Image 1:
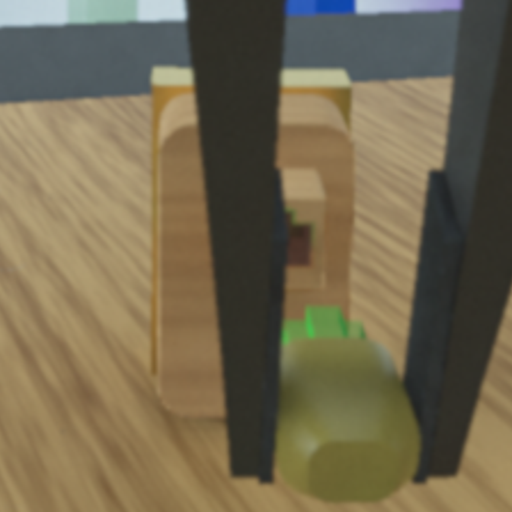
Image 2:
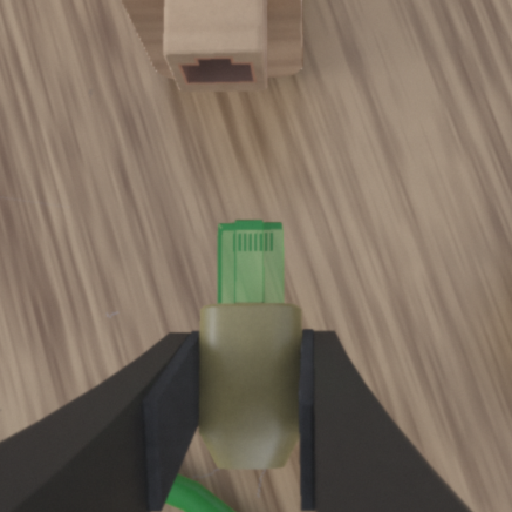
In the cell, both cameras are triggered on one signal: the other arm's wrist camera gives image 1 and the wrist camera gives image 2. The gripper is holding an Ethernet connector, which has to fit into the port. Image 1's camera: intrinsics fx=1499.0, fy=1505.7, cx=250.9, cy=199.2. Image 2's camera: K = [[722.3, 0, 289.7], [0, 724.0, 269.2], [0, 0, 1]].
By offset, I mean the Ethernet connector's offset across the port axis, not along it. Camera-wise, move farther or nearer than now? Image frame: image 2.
Nearer
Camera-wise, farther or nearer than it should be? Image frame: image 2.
Farther
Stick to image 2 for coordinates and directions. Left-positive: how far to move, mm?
6.2 mm
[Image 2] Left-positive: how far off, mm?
-6.2 mm
